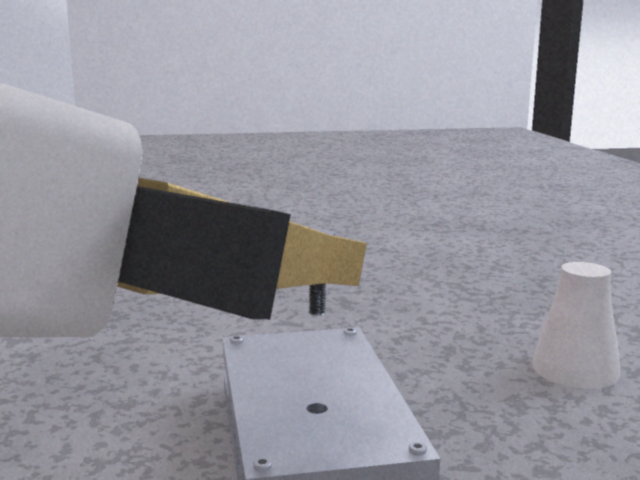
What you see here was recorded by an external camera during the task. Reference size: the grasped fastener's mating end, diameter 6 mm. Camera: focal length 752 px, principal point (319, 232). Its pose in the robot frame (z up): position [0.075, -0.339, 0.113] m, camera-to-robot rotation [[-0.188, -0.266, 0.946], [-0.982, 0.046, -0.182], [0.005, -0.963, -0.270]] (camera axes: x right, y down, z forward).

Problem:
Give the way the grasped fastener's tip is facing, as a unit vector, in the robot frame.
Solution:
[-0.04, 0.03, -1.00]
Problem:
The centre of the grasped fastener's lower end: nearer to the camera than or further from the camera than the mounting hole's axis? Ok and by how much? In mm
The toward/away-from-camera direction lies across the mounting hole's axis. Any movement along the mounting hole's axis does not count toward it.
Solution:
6.5 mm further
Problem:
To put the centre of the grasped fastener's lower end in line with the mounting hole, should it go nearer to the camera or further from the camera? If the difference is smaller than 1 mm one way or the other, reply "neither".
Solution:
Nearer
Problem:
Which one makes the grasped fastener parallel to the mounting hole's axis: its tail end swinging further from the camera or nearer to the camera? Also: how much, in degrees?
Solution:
2° nearer
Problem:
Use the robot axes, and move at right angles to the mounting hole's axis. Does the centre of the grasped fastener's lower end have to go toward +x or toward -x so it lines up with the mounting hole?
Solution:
-x
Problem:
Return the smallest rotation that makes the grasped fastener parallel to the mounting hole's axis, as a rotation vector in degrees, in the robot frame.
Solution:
[-2, -2, 0]
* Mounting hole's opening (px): (317, 408)
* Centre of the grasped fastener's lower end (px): (316, 313)
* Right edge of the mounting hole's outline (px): (327, 408)
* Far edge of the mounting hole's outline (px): (317, 403)
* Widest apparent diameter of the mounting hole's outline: 22 px
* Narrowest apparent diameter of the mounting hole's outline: 11 px
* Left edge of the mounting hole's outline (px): (306, 408)
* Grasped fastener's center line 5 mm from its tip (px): (317, 299)
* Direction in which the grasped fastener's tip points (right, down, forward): [-0.02, 0.97, 0.23]
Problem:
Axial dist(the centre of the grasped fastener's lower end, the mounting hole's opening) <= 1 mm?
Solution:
No
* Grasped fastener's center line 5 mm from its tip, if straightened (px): (316, 299)
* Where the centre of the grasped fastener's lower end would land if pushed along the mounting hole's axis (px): (316, 399)
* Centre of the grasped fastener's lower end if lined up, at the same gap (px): (317, 320)
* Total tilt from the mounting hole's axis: 3°
